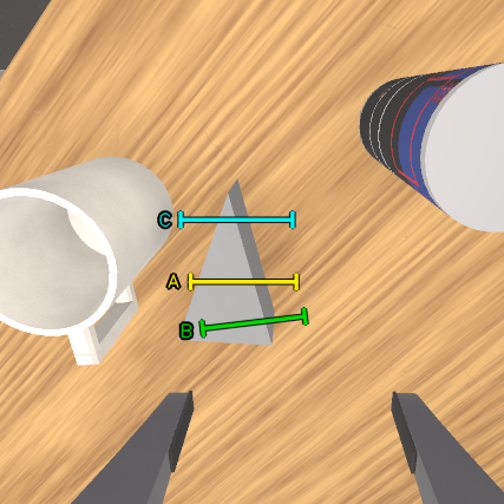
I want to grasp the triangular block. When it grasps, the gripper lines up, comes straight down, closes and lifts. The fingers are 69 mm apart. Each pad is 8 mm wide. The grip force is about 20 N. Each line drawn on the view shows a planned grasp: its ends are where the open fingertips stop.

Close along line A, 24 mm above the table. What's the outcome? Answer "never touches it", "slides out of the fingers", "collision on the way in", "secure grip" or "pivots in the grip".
secure grip
